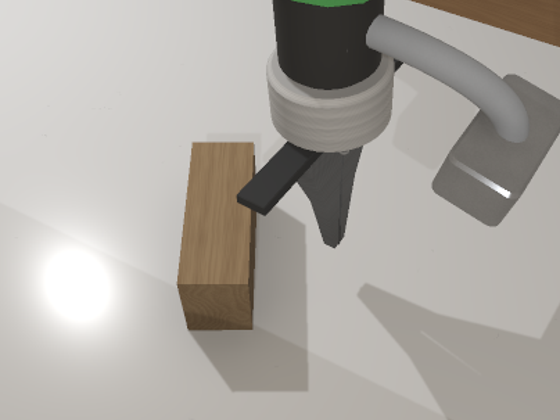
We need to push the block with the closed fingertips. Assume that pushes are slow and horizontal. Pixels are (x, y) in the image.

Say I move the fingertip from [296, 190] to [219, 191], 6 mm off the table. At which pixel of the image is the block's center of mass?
[221, 233]

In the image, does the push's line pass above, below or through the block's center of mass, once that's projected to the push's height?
Above it

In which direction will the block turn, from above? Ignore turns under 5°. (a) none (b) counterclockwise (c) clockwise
b
